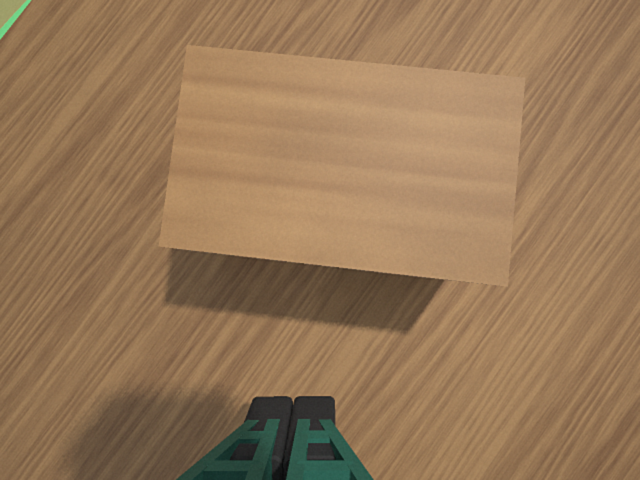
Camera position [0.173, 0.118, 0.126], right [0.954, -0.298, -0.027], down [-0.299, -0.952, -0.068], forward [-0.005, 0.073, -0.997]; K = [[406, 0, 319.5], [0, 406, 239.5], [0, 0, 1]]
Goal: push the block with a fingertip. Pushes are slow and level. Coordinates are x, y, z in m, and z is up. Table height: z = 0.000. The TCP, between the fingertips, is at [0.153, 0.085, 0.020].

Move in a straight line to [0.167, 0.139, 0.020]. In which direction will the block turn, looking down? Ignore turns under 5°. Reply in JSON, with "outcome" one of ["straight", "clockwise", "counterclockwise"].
{"outcome": "clockwise"}

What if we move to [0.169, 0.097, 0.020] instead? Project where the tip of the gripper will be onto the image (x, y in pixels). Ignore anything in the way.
[339, 351]

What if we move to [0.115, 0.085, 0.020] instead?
[153, 459]

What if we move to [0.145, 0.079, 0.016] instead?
[273, 439]

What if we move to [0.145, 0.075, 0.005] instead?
[283, 439]
